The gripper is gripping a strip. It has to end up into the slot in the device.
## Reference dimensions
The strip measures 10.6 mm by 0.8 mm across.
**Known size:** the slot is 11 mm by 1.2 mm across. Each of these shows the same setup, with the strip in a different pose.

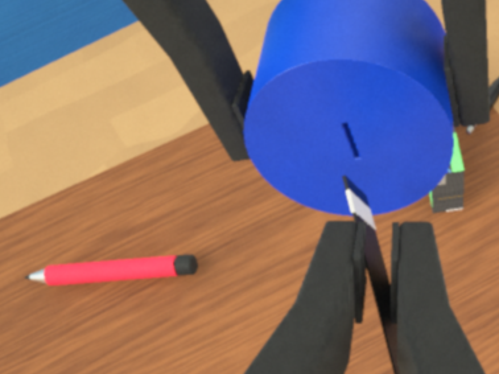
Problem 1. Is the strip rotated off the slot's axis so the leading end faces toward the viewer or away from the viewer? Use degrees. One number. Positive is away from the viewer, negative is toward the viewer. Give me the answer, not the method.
-6
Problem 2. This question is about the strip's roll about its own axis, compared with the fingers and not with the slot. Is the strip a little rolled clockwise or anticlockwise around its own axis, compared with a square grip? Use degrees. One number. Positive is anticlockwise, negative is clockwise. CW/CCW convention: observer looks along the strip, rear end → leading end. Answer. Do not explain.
25
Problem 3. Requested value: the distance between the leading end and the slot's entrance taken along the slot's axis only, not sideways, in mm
9.8 mm

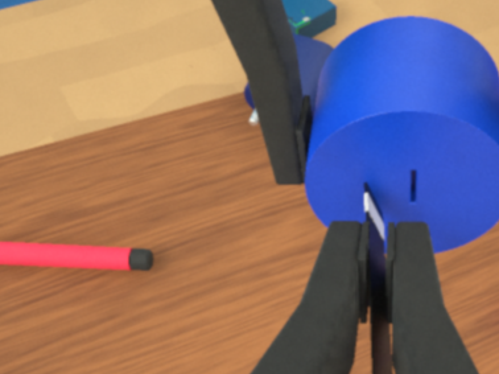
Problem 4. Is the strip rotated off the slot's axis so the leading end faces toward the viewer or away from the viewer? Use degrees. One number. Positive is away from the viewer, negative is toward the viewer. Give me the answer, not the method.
8
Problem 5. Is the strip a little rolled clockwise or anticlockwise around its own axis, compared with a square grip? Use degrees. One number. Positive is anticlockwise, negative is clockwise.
19
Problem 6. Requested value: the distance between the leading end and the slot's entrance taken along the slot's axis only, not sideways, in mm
0.7 mm

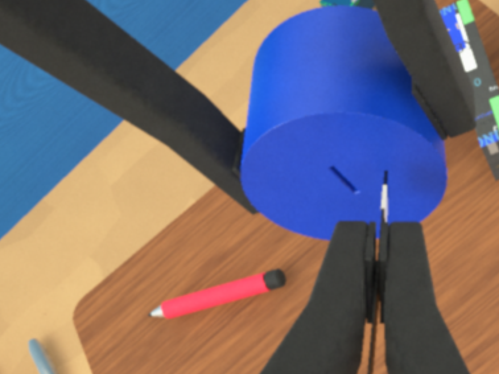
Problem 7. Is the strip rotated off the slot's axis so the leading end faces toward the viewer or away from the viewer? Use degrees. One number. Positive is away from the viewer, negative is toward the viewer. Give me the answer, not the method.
-4
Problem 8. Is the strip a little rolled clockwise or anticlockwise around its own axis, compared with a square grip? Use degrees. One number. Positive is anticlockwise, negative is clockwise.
0
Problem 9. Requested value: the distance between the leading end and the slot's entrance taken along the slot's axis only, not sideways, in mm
3.9 mm

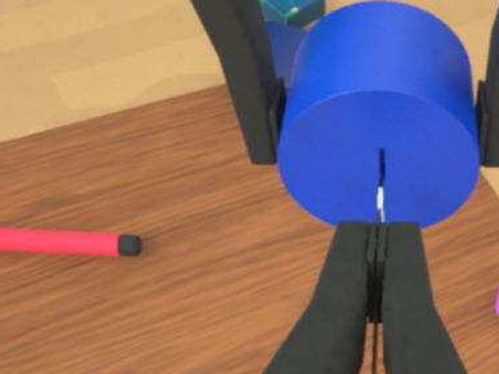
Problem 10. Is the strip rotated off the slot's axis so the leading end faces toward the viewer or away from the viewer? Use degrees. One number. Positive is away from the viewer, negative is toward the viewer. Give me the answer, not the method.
0
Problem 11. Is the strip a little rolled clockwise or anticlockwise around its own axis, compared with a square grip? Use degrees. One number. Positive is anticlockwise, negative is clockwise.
0
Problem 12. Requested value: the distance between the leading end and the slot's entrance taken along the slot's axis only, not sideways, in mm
8.0 mm

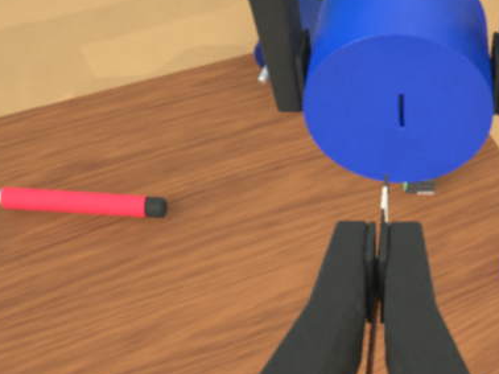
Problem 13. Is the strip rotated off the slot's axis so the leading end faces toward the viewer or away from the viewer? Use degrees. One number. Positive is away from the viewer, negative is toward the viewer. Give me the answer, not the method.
-1
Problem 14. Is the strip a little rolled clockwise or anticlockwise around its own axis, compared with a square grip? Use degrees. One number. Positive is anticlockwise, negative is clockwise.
0
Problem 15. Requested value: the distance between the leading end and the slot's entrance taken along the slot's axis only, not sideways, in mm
26.0 mm

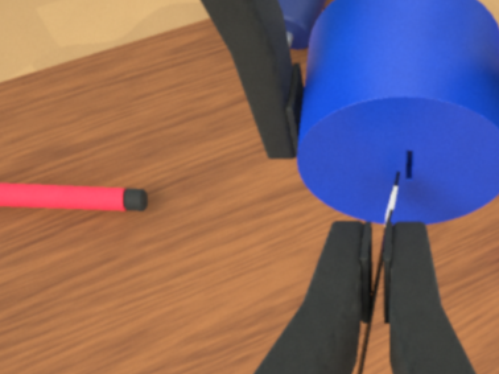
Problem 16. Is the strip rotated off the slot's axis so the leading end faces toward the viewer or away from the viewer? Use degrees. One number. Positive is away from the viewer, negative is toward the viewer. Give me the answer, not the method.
0
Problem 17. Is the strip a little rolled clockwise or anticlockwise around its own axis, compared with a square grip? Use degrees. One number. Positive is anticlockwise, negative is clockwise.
-10
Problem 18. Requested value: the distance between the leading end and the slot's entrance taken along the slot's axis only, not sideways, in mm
2.3 mm

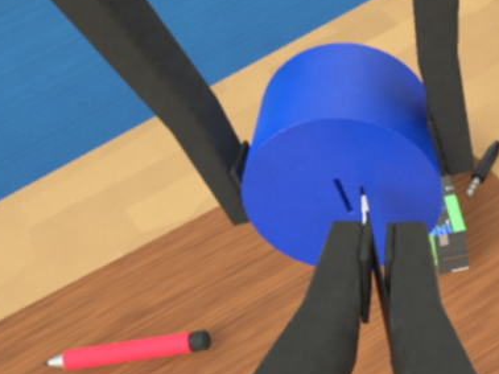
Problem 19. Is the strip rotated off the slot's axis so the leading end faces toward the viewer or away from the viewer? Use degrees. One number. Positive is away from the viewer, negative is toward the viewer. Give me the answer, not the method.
8
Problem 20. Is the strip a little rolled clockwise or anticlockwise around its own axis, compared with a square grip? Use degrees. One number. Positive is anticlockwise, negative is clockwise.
1
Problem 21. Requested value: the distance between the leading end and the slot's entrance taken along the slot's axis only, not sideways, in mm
4.0 mm

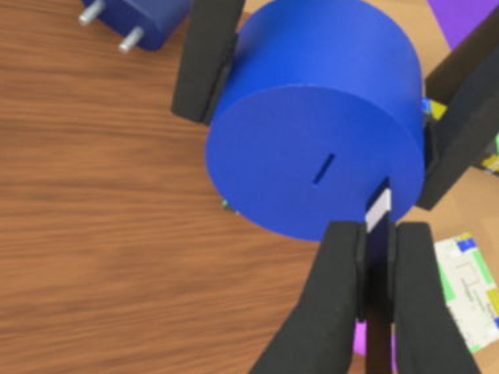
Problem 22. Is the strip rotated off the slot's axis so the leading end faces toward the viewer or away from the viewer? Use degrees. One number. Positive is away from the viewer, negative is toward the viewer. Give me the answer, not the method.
-1
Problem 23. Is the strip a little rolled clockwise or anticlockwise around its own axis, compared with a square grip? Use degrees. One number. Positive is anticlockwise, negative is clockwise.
-29
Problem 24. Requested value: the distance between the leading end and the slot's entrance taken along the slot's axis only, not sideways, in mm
0.2 mm
